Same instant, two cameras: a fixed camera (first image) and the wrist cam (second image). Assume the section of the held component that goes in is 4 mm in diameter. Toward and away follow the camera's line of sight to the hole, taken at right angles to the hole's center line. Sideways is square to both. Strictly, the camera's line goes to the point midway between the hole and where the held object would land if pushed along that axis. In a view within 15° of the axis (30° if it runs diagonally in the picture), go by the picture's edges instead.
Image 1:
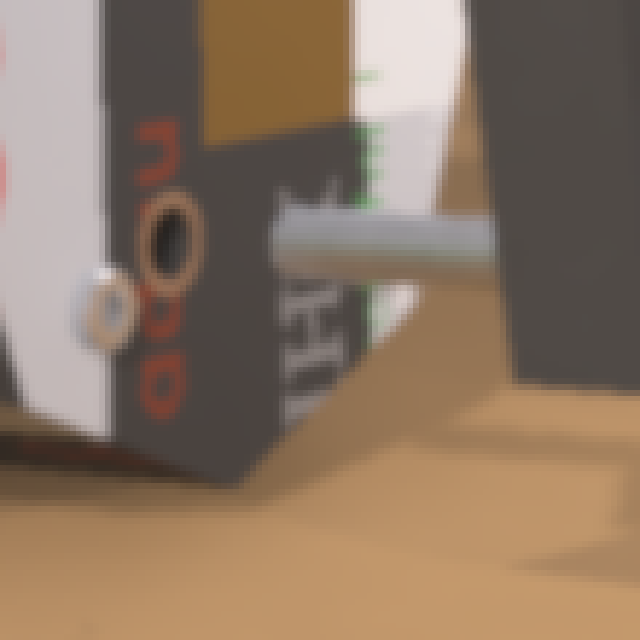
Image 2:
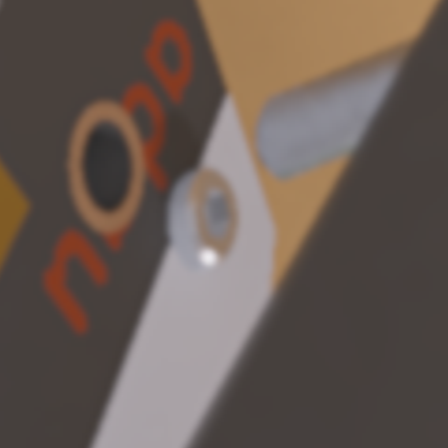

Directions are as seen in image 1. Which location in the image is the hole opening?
(170,243)

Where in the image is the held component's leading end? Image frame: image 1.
(284,241)

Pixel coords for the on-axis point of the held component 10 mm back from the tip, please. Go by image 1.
(431,251)

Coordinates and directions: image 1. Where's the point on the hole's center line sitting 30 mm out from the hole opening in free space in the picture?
(611,273)

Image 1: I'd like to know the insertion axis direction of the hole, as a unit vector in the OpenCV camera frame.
[-0.87, -0.02, 0.48]

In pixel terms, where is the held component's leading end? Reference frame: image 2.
(270,141)

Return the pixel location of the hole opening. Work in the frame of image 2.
(107,166)

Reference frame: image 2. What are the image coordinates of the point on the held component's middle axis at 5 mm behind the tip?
(353,106)

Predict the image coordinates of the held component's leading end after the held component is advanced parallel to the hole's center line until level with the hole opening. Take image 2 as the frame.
(117,204)

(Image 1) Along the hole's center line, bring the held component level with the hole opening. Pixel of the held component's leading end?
(152,232)

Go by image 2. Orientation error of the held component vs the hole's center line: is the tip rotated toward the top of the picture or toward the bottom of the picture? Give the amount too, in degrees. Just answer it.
0°

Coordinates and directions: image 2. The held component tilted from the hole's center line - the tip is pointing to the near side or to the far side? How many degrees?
0°
